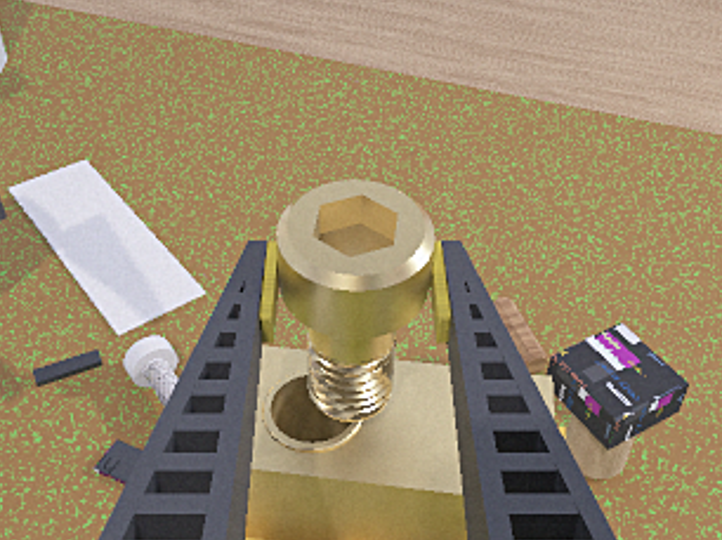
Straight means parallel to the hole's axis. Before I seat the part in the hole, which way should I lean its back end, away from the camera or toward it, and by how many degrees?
Away from the camera, by 4 degrees.

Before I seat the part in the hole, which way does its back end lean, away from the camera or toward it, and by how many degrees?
Toward the camera, by 4 degrees.

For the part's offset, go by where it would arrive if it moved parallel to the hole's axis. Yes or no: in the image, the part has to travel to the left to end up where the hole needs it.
Yes
